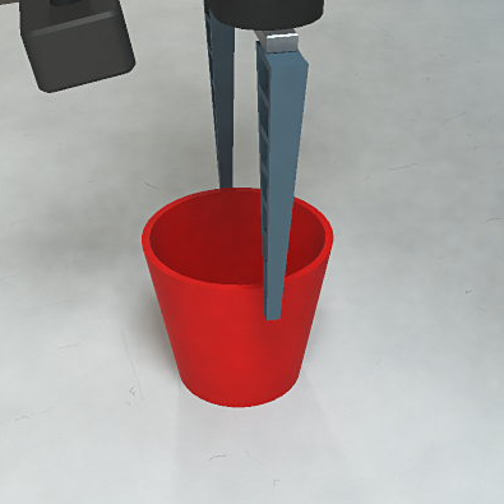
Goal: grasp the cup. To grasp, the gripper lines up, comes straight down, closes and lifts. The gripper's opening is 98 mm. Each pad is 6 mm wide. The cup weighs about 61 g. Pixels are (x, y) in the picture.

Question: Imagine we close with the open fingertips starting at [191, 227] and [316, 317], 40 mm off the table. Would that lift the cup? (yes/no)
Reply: no
